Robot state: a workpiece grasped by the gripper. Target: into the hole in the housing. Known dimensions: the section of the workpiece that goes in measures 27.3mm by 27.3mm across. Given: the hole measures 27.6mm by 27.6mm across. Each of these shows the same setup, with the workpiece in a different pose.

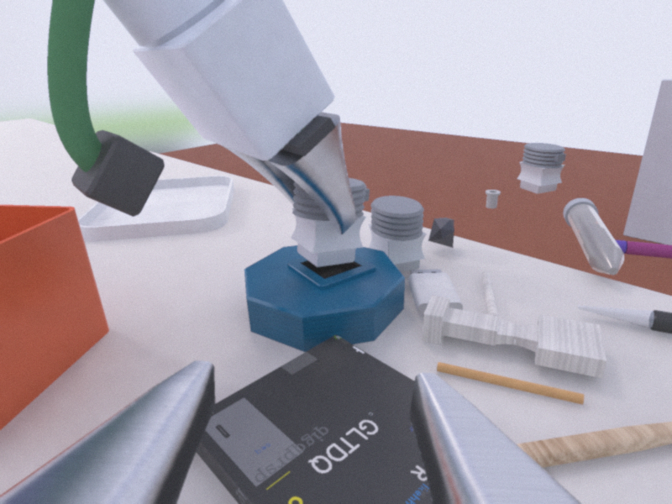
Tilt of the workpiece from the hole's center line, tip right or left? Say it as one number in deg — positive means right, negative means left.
-6.4

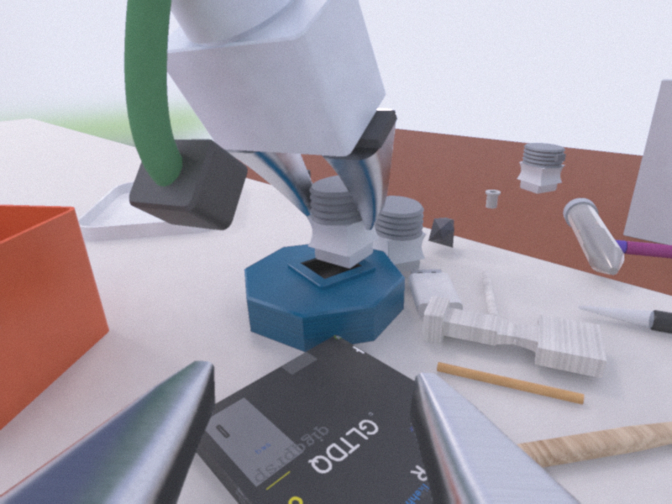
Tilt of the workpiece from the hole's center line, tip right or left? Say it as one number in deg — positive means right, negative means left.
-0.2

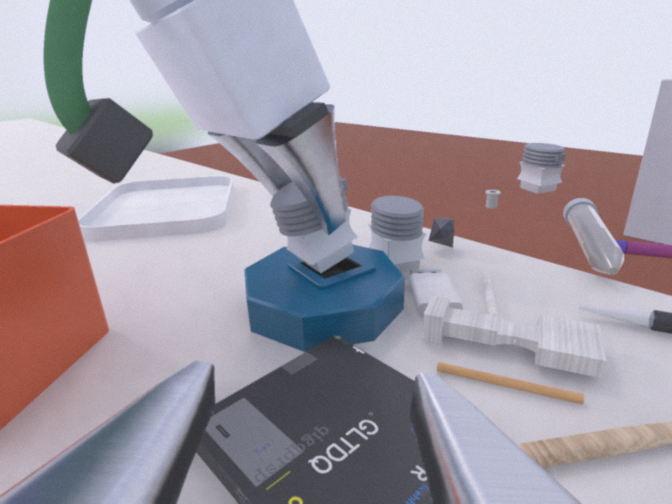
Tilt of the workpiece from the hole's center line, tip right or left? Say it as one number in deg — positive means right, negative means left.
12.0

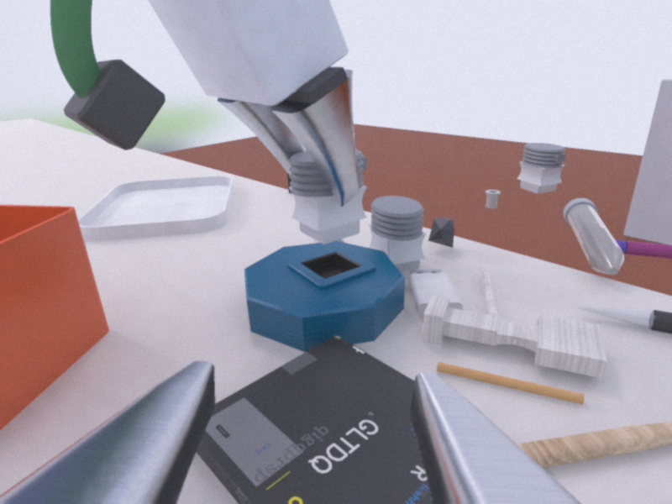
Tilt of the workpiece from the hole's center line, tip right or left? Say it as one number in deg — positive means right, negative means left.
0.0

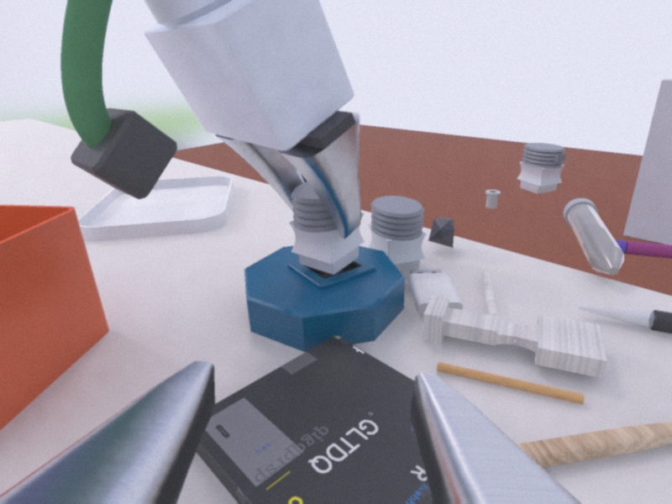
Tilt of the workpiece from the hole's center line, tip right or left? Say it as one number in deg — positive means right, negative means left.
0.4

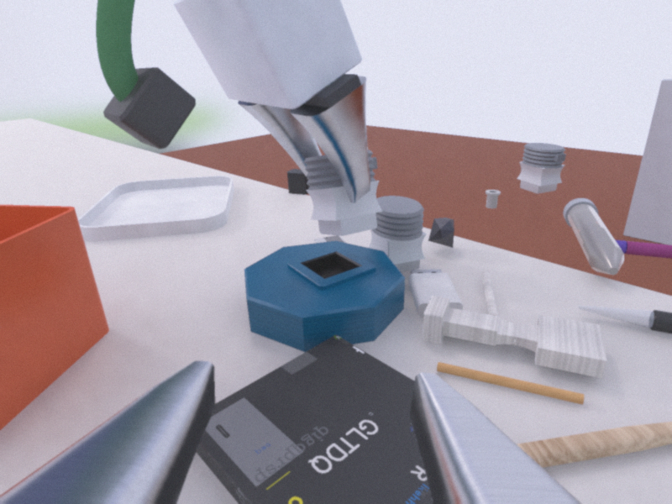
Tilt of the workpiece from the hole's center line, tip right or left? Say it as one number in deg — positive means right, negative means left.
5.6

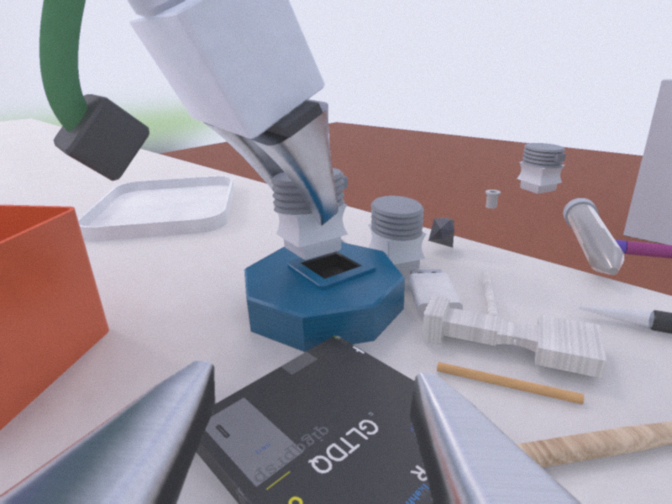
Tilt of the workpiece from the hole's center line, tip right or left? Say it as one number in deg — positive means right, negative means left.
0.3

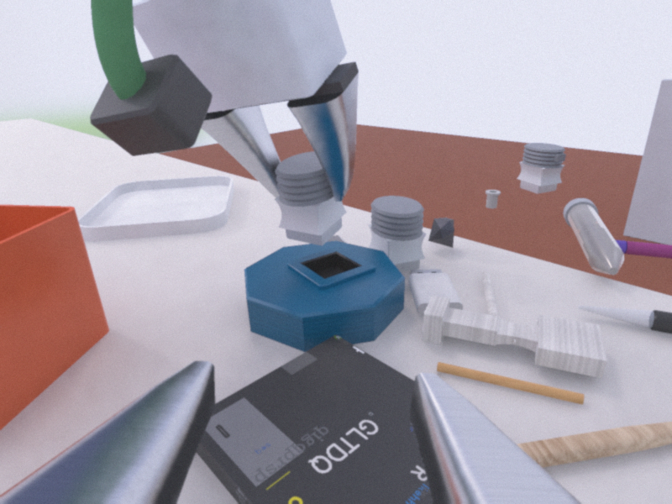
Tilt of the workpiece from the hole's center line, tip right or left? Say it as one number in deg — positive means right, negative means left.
2.3
